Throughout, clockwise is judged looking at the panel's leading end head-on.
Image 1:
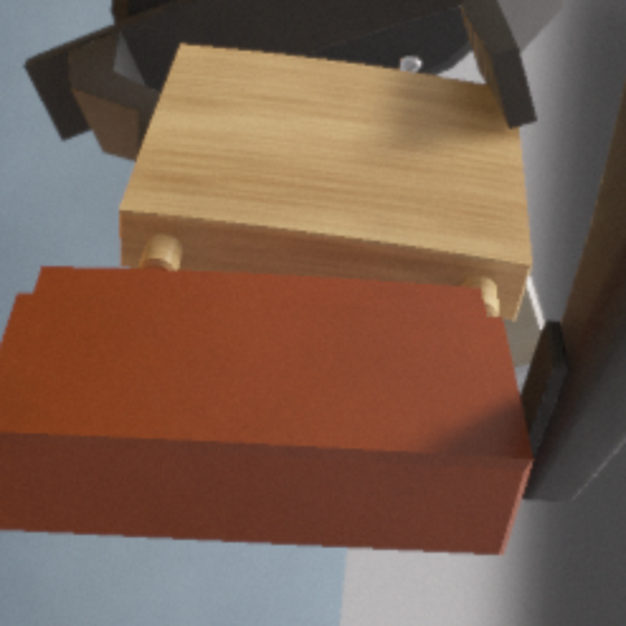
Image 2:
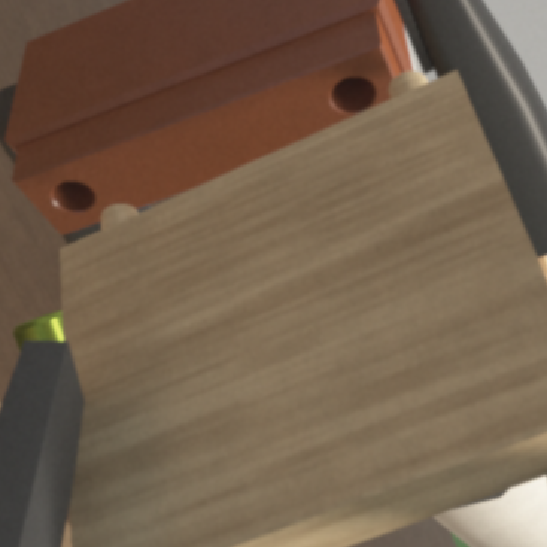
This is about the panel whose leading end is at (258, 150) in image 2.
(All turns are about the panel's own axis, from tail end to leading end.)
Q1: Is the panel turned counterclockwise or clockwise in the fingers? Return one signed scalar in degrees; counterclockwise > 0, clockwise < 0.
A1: -23
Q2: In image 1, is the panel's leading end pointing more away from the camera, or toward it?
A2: toward
